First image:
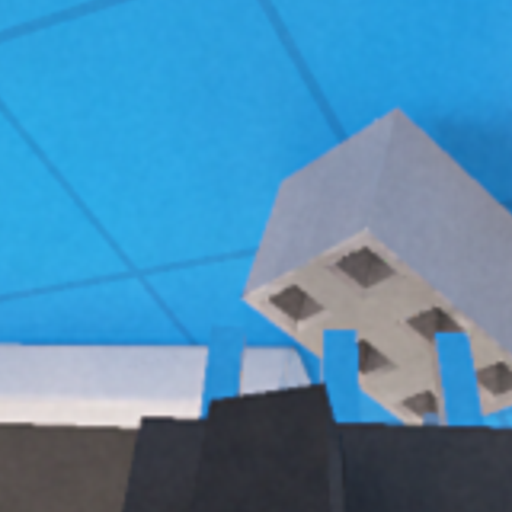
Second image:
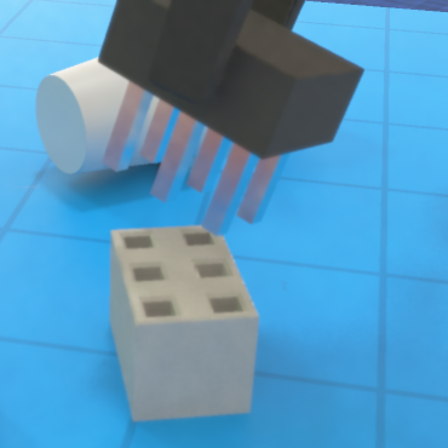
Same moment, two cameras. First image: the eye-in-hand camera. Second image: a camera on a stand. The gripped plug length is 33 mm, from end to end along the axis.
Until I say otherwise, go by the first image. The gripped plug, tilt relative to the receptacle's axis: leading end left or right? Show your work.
Leading end at [336, 383]
10 mm back along its center line: [337, 449]
If it were straight, that would be at [317, 459]
The difference has a component of 17.9 px right
At about 9.58 px/mm, that's 17.9 / 9.58 = 1.9 mm
Its tail end leans asin(1.9 / 10) = 11° that way, so its leading end points left
So: Left

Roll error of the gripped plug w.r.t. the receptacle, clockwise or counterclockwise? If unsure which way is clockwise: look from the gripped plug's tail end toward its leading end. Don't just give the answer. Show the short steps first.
Across its leading end, its midline runs from [212, 379] to [459, 387]
Matched to the receptacle, that would run from [245, 315] to [418, 445]
So it's rolled about 43° counterclockwise
So: Counterclockwise

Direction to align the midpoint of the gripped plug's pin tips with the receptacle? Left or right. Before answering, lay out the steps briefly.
Leading end at [336, 383], receptacle at [397, 346]
Gap along the axis ≈ 11.7 mm
Pushed straight in, it lands at [356, 304]
Its miss has a component of 49.6 px left
Scale that way ≈ 8.31 px/mm
Offset = 49.6 / 8.31 = 6.0 mm
So: Right

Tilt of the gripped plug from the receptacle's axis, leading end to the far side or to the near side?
Far side

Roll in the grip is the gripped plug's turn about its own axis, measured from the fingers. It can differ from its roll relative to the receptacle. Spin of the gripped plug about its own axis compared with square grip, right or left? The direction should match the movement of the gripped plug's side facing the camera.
Right

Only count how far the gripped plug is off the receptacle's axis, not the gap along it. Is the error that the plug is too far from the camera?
No

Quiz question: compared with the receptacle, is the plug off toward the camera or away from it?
Toward it
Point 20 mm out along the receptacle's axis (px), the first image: [367, 488]
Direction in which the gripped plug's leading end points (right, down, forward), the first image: [0.00, -0.59, 0.81]
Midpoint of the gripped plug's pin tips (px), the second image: [181, 191]
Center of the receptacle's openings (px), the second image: [180, 269]
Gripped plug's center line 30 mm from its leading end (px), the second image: [239, 41]
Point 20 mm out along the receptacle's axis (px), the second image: [185, 171]
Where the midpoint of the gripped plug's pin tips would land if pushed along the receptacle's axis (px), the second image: [178, 246]

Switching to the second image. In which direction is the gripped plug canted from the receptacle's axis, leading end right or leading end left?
Left

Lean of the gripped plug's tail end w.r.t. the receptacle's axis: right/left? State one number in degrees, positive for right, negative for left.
17

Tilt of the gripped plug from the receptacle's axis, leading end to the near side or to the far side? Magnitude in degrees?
Near side, 3°
